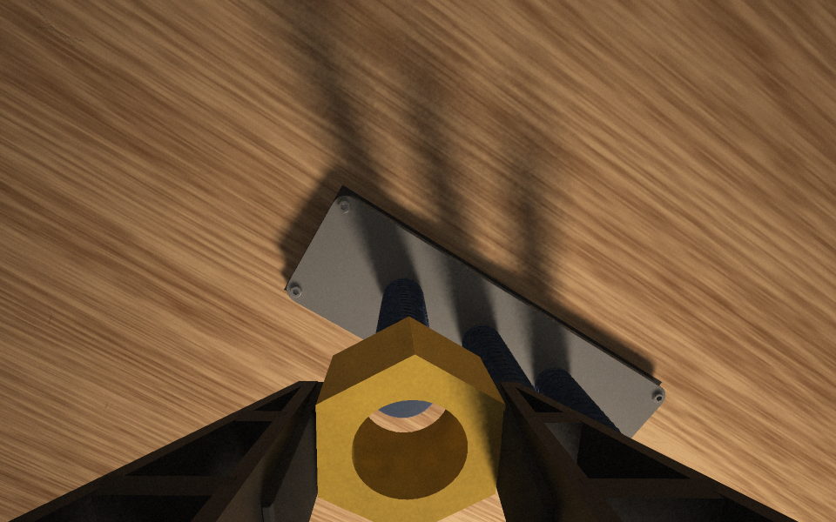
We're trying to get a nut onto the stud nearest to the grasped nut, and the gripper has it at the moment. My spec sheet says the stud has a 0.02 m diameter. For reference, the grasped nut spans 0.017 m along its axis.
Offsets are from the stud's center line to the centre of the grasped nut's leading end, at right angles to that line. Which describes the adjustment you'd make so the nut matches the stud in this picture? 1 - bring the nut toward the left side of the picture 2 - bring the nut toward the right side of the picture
1
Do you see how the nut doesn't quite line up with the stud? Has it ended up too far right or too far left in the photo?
It's ended up too far right.
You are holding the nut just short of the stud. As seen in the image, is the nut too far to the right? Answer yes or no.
Yes
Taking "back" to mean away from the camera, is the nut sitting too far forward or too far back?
too far forward
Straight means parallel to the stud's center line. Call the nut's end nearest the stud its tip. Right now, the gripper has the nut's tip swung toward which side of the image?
Left
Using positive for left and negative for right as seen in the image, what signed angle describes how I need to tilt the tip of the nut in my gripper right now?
-2.5°
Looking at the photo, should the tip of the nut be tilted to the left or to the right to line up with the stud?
To the right.
